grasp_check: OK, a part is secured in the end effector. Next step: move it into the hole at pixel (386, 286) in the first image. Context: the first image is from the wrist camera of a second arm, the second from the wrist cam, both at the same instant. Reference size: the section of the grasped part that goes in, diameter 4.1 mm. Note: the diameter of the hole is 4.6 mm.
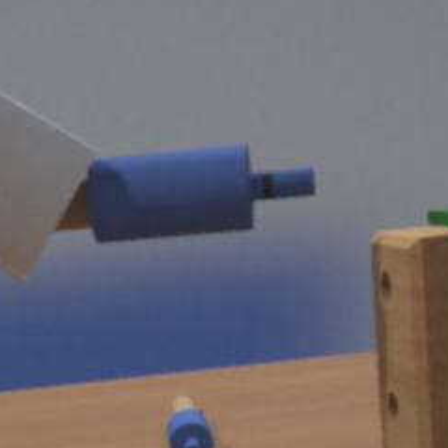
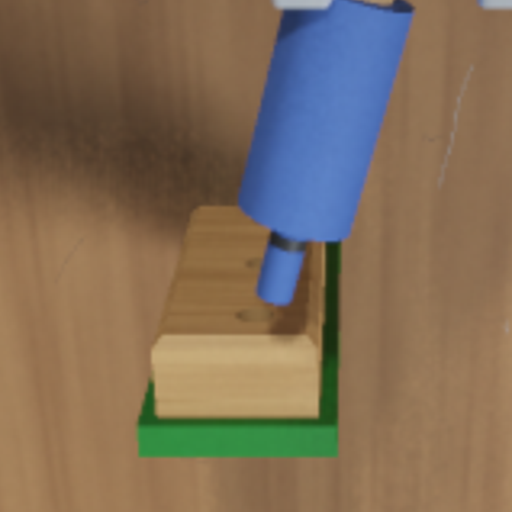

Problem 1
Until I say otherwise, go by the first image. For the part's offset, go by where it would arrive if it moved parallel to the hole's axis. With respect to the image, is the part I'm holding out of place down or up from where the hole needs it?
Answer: up
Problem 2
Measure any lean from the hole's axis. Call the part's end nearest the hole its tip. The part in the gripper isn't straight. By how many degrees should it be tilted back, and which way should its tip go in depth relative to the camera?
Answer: 16°, tip away from the camera
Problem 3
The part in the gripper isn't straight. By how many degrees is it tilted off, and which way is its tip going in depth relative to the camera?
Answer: 16°, tip toward the camera
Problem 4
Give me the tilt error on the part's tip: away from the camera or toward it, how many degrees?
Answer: Toward the camera, 16°
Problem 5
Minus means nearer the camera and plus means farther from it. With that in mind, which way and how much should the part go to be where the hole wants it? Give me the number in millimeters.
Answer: -2.3 mm
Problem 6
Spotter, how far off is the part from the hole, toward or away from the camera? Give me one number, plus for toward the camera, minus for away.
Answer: -2.3 mm
